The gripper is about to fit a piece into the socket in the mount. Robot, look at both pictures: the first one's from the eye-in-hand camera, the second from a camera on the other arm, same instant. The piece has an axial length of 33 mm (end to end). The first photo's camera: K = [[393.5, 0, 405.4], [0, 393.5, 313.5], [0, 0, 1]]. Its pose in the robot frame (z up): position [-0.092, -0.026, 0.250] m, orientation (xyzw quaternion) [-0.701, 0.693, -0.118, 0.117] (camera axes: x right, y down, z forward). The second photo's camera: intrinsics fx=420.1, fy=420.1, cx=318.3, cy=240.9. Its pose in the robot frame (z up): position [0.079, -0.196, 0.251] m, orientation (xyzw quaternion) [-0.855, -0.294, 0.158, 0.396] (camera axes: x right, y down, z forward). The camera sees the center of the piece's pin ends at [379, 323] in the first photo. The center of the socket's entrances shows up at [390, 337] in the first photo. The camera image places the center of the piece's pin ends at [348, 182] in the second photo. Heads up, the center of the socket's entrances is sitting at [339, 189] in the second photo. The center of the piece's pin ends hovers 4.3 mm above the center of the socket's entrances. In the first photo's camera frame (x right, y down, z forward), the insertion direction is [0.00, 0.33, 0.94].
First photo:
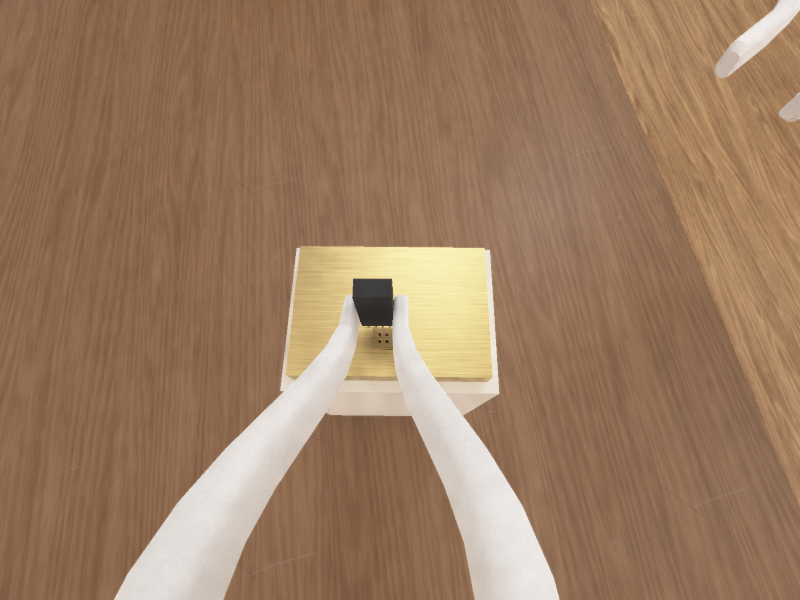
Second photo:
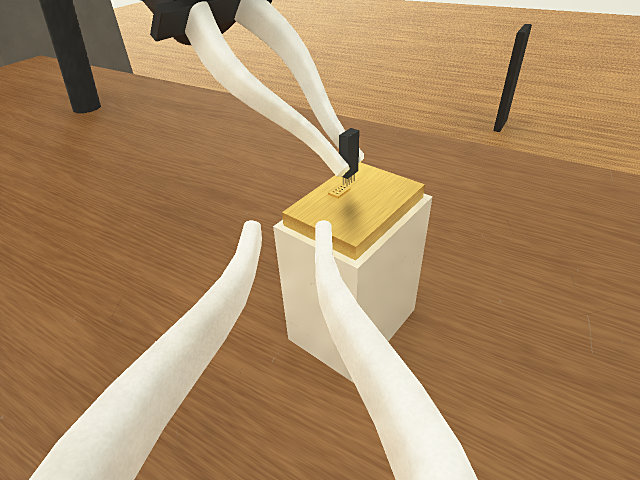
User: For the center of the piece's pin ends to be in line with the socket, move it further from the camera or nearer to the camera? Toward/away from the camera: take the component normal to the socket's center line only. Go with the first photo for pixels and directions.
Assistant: nearer
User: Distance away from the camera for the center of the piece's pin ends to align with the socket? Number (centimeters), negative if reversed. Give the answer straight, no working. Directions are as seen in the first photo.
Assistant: -0.5
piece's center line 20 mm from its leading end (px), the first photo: [375, 303]
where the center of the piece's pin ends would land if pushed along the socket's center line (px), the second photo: [348, 188]
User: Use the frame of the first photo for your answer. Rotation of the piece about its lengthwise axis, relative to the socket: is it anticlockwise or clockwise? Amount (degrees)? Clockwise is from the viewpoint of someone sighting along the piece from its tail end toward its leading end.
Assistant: 1° anticlockwise
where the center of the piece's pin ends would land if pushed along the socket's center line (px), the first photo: [380, 326]
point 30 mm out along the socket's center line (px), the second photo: [339, 144]
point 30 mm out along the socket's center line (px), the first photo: [386, 310]
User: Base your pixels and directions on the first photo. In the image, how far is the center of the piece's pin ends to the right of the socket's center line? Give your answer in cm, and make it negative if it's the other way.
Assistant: -0.3
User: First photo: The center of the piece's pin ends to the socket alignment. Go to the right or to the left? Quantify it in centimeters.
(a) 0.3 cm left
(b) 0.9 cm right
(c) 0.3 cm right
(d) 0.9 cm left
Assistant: c
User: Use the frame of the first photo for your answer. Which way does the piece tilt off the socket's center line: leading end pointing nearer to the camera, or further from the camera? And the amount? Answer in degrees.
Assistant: 0°
